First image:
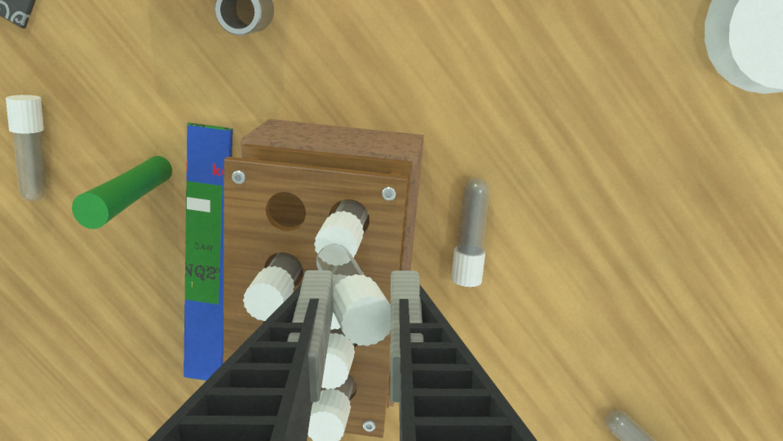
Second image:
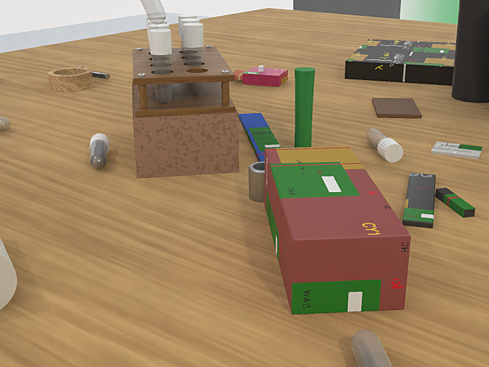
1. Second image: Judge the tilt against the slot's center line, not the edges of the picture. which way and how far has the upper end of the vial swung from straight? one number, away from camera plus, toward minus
-4°

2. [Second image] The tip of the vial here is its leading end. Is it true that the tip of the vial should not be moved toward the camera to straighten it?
No

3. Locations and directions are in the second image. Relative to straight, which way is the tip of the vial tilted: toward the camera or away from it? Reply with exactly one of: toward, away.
away

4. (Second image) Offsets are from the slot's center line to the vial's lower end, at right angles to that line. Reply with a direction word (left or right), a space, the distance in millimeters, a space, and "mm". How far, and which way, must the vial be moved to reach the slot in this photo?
right 21.6 mm

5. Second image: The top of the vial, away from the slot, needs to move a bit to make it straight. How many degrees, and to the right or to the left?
22° to the right
